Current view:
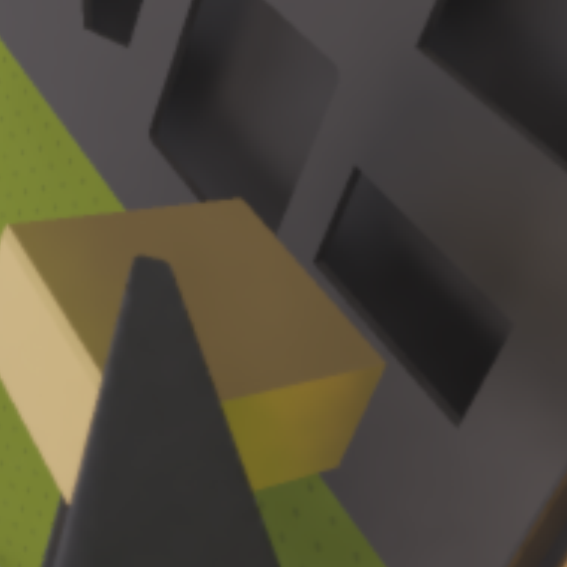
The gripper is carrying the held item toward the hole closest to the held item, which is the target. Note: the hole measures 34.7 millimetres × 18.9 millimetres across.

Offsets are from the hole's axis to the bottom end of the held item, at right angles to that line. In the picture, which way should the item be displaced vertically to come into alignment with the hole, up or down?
Up
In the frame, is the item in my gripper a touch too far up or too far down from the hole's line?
down
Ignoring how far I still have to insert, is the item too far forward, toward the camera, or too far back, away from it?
It's too far back.
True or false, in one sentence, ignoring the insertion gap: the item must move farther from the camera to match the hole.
False, it must not move farther from the camera.
